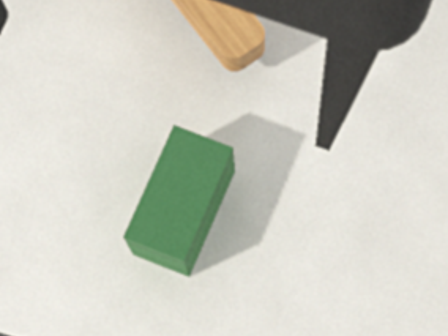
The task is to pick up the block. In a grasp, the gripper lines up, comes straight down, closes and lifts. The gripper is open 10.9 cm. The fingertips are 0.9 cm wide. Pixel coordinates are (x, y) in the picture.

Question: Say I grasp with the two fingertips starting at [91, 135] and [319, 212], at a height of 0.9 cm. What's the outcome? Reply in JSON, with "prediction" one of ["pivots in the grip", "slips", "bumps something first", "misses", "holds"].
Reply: {"prediction": "holds"}
